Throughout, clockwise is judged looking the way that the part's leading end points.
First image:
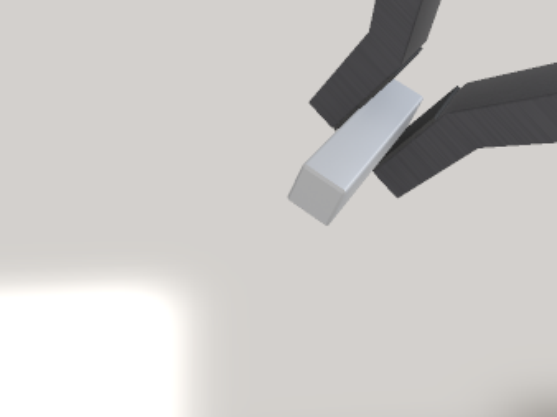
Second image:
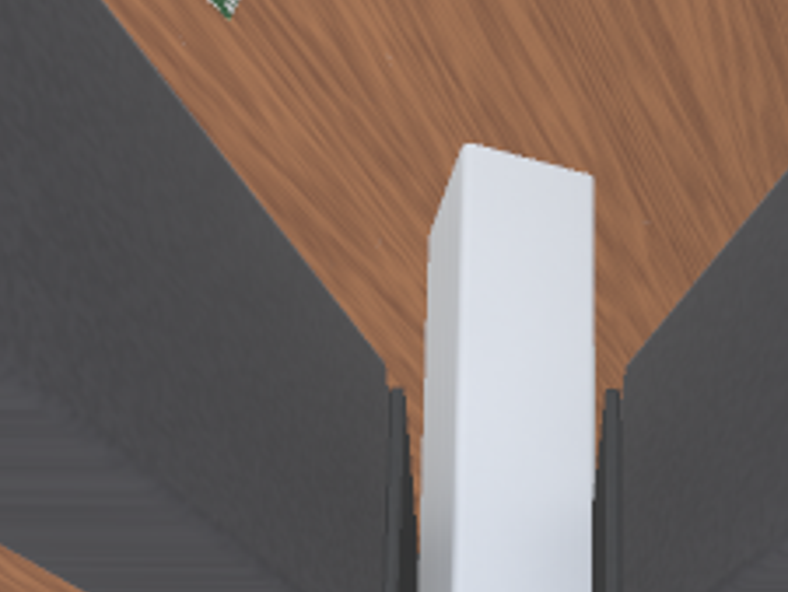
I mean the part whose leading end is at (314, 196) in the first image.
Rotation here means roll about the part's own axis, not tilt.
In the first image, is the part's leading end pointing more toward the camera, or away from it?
toward

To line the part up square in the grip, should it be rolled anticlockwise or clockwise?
anticlockwise

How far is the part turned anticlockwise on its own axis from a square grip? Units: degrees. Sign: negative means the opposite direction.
-17.5
